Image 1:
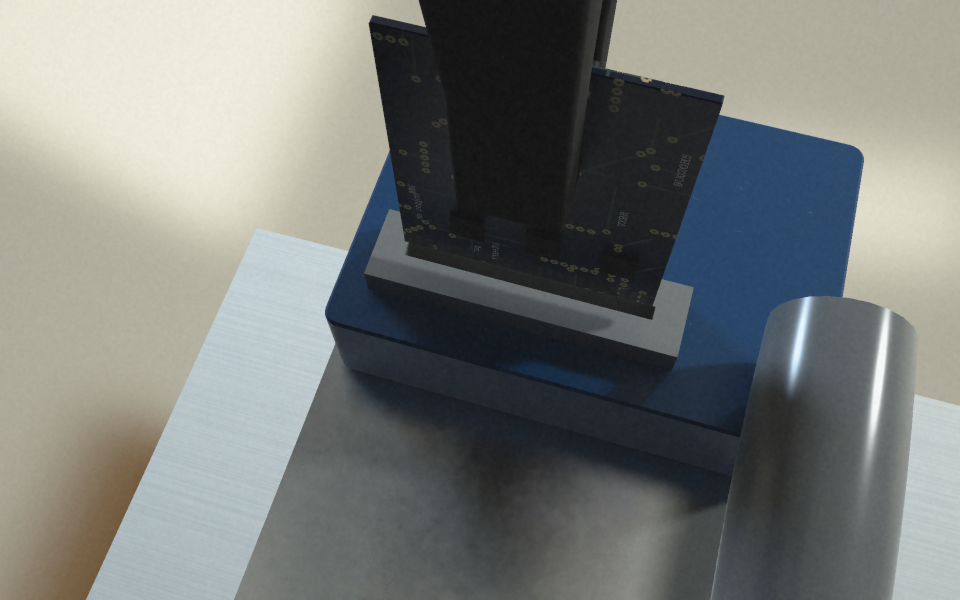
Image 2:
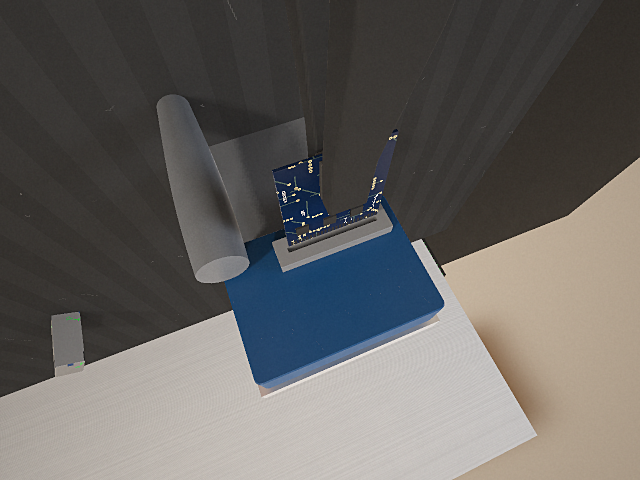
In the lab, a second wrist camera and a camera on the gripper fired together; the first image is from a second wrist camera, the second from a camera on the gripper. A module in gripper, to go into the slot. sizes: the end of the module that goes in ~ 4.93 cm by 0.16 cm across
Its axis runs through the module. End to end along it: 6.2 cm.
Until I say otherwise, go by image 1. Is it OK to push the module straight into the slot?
Yes. It's lined up and straight, so slide it straight in.
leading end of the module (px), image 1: [527, 270]
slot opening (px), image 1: [527, 280]
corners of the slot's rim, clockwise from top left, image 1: [408, 242], [655, 306], [652, 320], [403, 254]
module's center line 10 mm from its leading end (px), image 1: [529, 244]
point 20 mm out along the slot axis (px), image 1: [531, 230]
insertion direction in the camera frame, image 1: [0.01, 0.43, 0.90]
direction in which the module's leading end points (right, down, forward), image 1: [0.01, 0.43, 0.90]
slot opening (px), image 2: [333, 233]
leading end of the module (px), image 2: [333, 229]
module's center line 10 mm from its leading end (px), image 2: [333, 219]
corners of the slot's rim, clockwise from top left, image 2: [286, 248], [375, 215], [377, 220], [288, 252]
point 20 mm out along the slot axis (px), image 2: [333, 214]
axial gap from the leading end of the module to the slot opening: 5 mm
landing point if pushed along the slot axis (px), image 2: [333, 233]
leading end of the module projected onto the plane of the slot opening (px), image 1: [526, 281]
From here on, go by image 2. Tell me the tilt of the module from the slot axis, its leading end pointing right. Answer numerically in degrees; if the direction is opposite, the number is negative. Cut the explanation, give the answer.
0
